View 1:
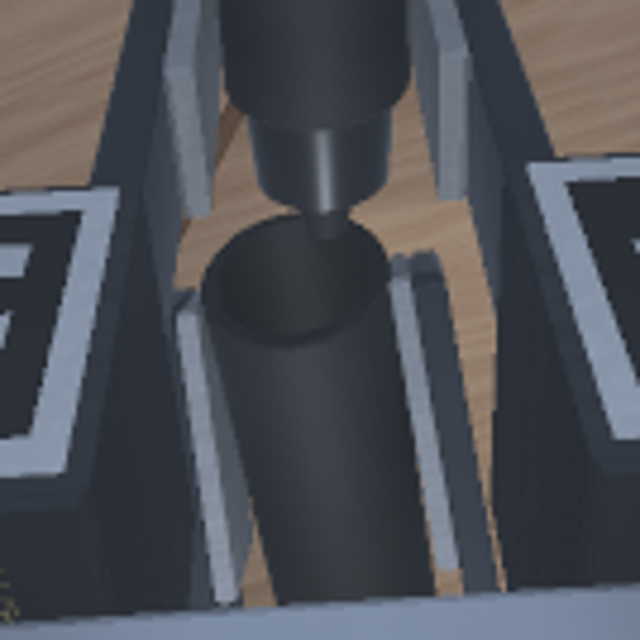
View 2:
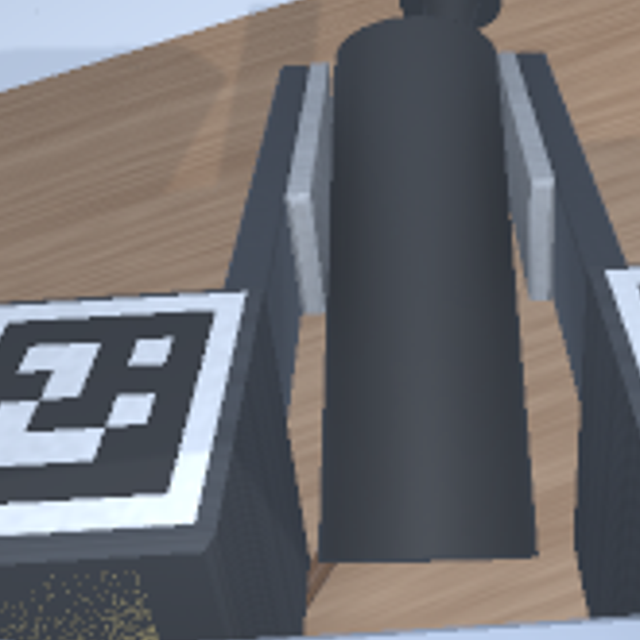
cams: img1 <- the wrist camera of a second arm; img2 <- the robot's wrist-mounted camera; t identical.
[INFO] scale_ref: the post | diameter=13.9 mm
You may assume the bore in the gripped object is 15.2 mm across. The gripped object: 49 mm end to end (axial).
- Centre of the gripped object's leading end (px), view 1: (293, 273)
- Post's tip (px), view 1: (326, 225)
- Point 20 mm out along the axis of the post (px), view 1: (335, 386)
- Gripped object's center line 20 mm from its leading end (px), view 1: (322, 419)
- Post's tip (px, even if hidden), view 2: (447, 43)
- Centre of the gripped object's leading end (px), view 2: (416, 60)
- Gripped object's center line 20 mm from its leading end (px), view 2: (420, 227)
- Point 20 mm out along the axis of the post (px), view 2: (437, 197)
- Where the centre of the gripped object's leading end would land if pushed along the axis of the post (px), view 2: (418, 33)
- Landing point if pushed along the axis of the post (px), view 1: (291, 240)

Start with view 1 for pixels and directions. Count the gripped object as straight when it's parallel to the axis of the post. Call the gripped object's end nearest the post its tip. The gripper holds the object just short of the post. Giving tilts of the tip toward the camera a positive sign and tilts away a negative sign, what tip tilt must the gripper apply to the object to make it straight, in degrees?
-3°

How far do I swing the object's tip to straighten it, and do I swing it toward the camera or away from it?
3°, away from the camera

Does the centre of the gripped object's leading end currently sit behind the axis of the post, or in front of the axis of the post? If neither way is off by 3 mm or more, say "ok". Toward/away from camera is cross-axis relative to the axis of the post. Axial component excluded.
ok

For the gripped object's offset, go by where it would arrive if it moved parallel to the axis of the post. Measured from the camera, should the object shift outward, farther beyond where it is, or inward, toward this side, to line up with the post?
Outward

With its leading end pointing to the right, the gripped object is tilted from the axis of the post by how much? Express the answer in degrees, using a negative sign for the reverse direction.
-5

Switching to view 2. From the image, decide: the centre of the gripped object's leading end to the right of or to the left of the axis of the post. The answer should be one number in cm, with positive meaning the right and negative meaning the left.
-0.35
